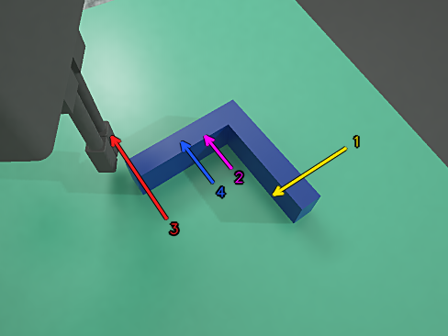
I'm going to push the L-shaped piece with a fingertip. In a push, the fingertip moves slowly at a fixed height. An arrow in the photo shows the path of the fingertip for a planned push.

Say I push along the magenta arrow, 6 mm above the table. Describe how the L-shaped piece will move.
It slides along with almost no turn.
